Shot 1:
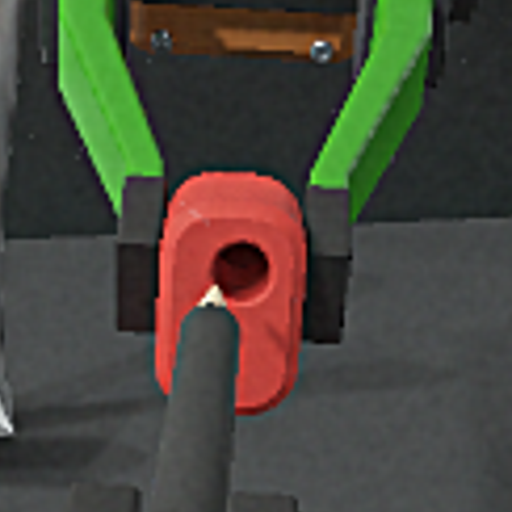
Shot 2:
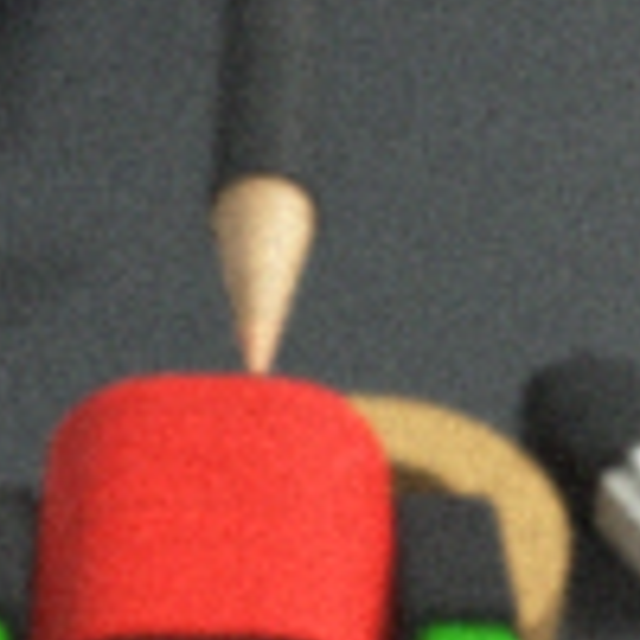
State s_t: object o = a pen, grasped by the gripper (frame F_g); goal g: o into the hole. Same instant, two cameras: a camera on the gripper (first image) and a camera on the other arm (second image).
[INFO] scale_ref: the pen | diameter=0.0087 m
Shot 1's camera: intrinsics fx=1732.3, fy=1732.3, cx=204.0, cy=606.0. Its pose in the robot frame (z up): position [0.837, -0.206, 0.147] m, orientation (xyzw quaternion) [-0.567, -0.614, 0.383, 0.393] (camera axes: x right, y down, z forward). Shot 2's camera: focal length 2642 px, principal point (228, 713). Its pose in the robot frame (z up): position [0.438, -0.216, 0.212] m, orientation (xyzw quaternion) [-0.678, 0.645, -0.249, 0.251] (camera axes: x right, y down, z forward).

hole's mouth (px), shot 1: (241, 273)
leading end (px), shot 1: (215, 288)
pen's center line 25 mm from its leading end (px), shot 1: (208, 345)
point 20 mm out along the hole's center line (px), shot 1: (241, 306)
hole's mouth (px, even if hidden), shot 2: (195, 478)
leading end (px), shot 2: (255, 375)
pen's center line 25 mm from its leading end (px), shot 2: (264, 183)
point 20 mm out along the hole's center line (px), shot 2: (203, 293)
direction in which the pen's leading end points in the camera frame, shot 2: [-0.04, 0.69, -0.72]
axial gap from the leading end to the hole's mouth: 10.8 mm
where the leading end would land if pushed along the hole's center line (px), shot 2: (254, 478)
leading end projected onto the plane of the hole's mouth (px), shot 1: (216, 271)
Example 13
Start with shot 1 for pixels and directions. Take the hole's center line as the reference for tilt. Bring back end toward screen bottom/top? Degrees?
Toward screen top, 4°
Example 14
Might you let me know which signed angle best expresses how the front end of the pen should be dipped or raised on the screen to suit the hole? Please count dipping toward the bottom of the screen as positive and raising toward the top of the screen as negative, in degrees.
+4°
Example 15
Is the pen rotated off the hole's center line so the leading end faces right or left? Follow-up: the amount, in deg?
1° right
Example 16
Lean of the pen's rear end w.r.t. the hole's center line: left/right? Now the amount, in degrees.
1° left
